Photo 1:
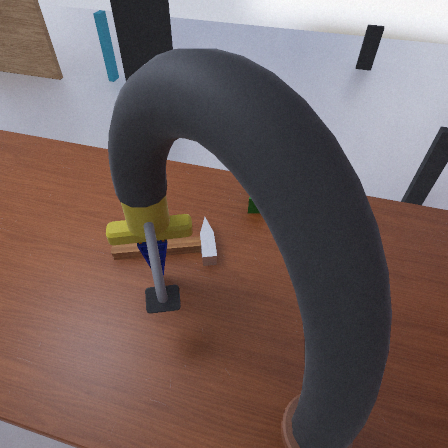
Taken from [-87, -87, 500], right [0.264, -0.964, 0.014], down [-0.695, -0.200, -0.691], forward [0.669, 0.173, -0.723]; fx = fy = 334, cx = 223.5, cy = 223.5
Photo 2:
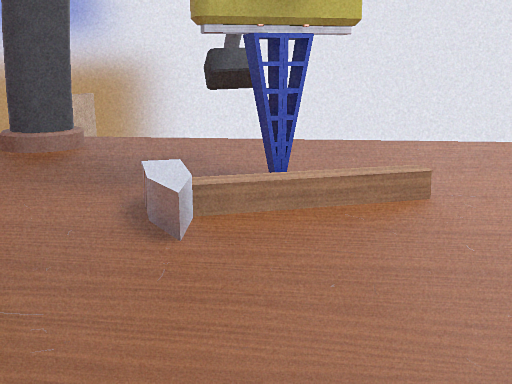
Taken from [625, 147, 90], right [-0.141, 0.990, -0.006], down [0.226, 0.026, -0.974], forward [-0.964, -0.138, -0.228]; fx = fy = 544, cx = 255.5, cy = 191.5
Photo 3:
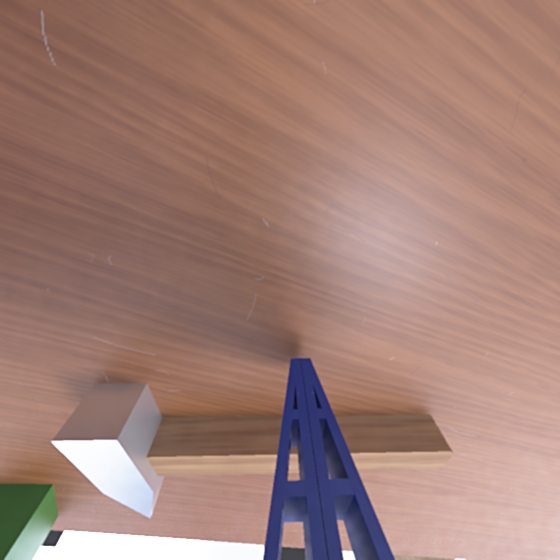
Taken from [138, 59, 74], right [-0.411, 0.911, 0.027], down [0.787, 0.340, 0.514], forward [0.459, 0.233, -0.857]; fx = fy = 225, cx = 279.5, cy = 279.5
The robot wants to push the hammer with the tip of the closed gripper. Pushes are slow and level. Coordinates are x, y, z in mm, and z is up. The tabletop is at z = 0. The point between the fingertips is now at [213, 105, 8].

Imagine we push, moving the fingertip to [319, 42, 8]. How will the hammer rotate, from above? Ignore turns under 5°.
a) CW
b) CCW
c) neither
c

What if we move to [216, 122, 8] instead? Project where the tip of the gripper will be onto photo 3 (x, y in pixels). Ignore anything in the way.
[329, 382]

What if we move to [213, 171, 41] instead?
[458, 484]

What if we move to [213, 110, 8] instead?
[310, 373]
